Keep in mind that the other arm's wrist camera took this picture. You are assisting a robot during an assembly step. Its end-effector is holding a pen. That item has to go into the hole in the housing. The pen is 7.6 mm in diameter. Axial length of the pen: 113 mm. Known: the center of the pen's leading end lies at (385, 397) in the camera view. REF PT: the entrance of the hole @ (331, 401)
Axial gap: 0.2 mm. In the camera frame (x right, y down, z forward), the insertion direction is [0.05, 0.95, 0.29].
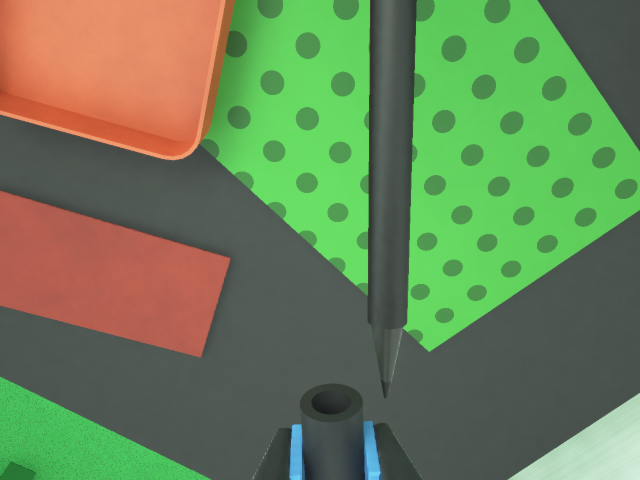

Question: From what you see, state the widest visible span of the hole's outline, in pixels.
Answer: 40
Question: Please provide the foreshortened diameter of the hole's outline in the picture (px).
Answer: 24
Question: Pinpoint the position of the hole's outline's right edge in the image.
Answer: (351, 401)
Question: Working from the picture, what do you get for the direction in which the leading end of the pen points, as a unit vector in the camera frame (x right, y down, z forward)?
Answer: [0.02, 0.97, 0.25]
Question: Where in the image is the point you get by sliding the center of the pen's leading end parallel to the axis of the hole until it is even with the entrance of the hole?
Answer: (385, 398)
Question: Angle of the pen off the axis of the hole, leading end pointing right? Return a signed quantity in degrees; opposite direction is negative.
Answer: -2
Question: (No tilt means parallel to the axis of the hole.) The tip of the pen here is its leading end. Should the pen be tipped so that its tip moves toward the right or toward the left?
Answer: Its tip should move toward the right.
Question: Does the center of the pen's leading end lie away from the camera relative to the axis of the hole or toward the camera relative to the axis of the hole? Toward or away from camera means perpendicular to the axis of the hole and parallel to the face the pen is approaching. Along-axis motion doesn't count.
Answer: Away
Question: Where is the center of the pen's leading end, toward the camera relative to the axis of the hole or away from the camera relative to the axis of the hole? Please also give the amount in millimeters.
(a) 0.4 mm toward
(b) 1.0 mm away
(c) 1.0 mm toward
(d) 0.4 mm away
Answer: b
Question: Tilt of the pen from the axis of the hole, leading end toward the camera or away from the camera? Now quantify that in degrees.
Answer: 3° toward
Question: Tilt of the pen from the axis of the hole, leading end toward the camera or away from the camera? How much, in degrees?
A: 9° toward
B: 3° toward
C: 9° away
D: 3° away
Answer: B
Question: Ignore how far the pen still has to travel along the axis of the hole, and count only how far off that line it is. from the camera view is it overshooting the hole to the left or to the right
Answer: to the right
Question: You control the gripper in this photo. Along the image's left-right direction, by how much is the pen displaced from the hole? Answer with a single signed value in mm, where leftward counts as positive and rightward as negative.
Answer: -11.0 mm
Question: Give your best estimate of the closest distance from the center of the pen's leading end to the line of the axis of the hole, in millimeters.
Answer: 11.1
